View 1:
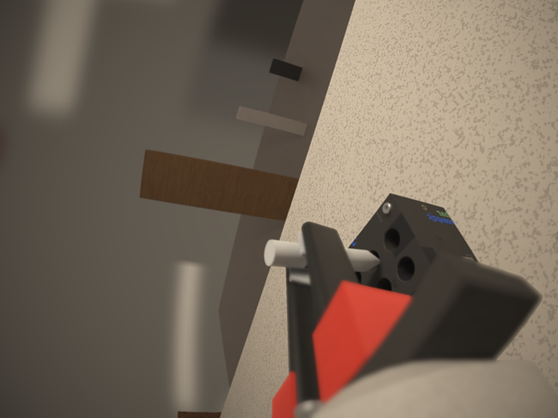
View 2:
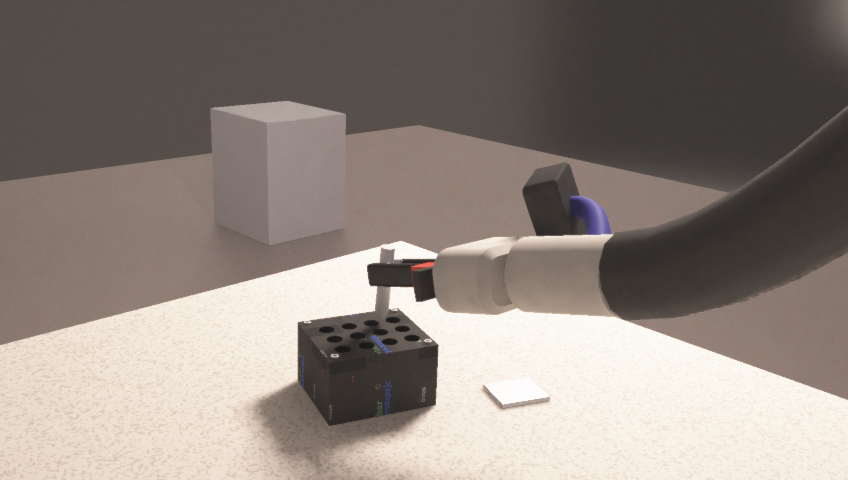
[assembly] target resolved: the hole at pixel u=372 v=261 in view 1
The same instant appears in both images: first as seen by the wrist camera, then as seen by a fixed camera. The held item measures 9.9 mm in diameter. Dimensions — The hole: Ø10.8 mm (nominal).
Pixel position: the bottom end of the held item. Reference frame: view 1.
(378, 261)
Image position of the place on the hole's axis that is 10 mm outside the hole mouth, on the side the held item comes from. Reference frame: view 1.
(356, 260)
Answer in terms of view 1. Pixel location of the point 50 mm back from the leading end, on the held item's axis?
(284, 254)
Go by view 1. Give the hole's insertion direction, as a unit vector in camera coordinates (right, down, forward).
[0.93, 0.16, 0.34]
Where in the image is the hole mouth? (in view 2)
(371, 323)
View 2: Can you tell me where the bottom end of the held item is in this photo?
(380, 321)
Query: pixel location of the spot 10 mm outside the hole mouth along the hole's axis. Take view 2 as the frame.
(371, 309)
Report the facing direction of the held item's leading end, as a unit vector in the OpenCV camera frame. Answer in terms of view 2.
[-0.11, 0.94, 0.31]
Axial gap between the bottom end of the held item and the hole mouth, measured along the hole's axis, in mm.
2.0 mm
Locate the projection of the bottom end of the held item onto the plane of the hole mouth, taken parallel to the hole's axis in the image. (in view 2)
(380, 324)
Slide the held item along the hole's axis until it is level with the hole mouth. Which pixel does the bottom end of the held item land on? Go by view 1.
(381, 262)
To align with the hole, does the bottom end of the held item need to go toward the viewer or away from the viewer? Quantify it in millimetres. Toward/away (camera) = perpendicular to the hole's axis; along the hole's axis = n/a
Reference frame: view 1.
away, 6.9 mm
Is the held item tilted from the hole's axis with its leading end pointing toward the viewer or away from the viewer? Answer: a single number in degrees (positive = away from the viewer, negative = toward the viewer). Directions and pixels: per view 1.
4
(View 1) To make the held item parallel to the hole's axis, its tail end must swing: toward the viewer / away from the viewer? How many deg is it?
away, 4°
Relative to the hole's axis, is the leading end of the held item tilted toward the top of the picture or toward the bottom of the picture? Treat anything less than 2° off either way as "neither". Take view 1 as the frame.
neither
